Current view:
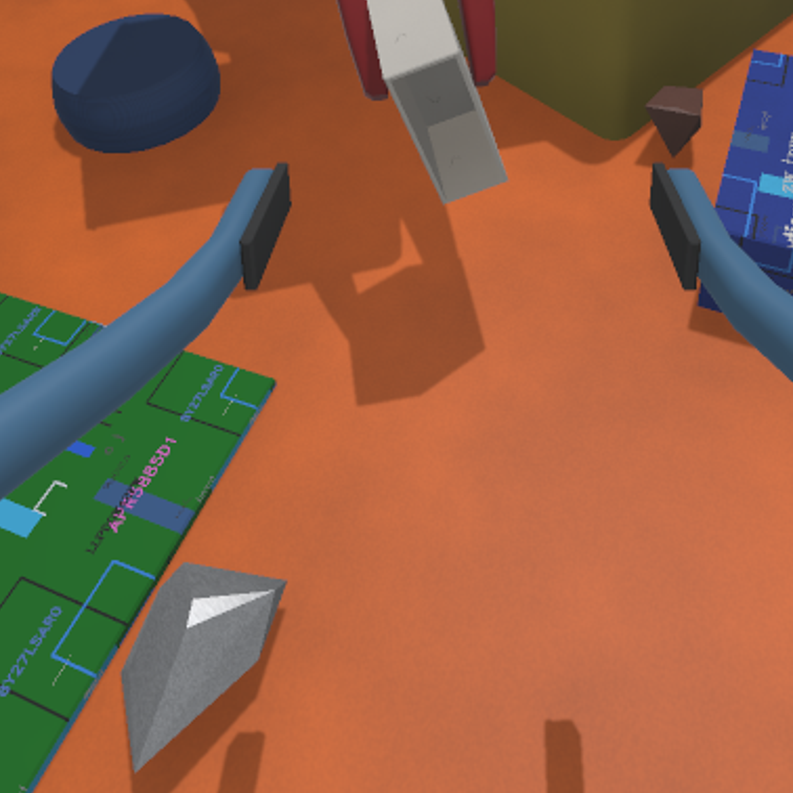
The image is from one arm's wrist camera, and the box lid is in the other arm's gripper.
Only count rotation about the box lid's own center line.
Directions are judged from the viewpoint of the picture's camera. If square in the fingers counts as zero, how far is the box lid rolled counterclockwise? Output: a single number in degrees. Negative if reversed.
+16

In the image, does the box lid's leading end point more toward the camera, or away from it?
Toward
